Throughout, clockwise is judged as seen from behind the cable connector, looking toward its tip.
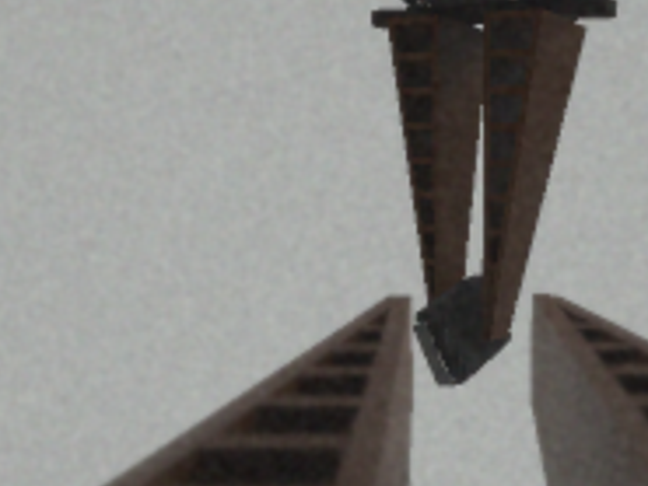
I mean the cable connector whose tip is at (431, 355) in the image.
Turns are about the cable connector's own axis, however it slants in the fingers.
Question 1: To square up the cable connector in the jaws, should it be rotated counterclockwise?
yes
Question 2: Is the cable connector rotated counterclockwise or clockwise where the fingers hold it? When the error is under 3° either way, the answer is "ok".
clockwise
